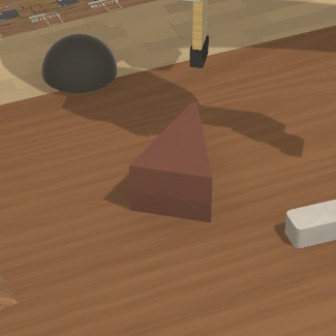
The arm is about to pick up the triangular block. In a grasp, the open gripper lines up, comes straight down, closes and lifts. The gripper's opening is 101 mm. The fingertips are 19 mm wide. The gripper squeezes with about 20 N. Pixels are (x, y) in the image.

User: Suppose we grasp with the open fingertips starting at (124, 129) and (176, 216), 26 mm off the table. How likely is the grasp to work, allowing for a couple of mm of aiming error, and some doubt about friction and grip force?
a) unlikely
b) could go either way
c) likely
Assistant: b
